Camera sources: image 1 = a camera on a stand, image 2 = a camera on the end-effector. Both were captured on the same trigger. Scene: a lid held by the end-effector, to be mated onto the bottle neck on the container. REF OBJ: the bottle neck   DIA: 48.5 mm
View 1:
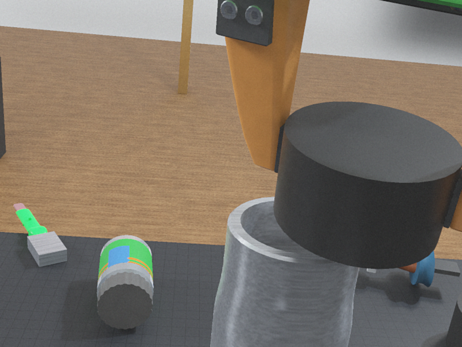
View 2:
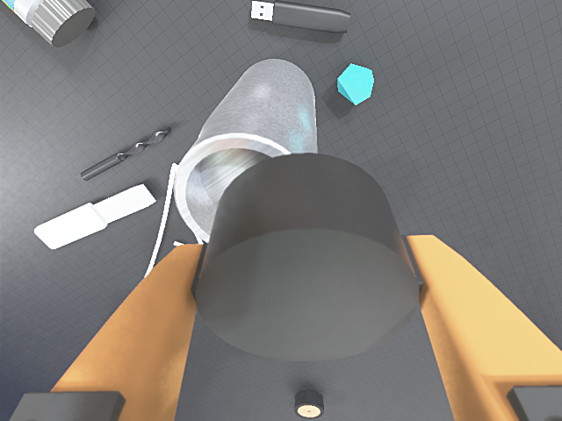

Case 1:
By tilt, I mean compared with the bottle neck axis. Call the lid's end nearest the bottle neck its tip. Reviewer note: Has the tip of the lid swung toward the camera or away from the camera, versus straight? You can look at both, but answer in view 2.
The tip has swung 6° toward the camera.
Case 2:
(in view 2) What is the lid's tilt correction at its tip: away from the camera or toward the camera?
The tip needs 6° away from the camera.
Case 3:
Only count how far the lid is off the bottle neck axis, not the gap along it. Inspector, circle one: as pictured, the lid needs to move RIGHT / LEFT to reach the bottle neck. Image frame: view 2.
Left
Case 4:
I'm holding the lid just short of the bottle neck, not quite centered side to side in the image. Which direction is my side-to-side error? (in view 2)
Rightward.
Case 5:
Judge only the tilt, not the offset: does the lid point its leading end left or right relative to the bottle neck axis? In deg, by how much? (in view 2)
4° left
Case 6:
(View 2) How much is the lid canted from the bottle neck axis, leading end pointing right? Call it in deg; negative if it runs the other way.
-4
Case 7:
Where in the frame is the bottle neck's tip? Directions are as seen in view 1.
[296, 225]
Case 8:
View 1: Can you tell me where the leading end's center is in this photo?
[354, 217]
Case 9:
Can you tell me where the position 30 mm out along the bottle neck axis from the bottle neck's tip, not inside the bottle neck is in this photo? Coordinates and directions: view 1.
[308, 145]
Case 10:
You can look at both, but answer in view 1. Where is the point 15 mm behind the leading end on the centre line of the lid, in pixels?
[363, 177]
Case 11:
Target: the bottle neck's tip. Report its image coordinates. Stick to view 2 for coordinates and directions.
[243, 202]
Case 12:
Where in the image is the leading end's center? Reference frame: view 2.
[302, 227]
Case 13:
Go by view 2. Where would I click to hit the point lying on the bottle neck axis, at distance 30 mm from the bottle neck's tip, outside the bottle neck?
[224, 261]
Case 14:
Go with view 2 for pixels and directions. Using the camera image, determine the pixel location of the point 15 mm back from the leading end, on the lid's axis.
[303, 264]
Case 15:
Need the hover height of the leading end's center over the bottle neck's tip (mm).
10.8
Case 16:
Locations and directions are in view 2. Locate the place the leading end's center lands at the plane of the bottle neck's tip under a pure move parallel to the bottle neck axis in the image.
[302, 208]
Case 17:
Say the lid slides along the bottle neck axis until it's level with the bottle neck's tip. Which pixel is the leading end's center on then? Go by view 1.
[348, 245]
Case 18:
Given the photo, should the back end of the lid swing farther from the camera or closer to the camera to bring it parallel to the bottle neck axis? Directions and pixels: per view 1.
farther
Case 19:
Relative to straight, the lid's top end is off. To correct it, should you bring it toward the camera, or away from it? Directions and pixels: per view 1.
away
